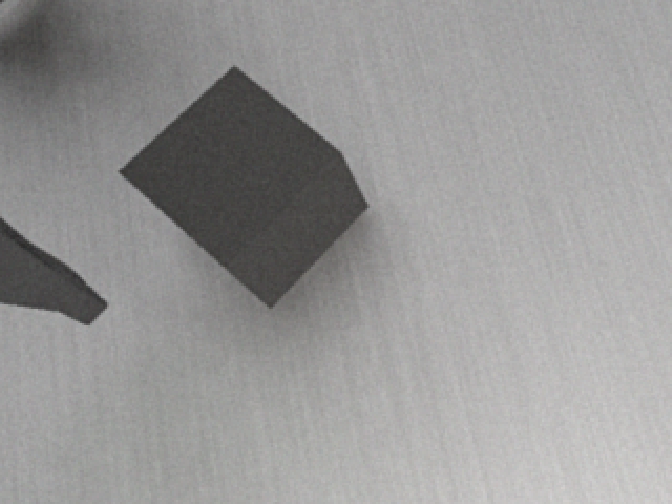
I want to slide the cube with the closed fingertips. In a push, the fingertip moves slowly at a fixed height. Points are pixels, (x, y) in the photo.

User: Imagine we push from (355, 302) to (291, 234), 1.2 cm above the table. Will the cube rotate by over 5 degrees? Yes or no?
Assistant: No
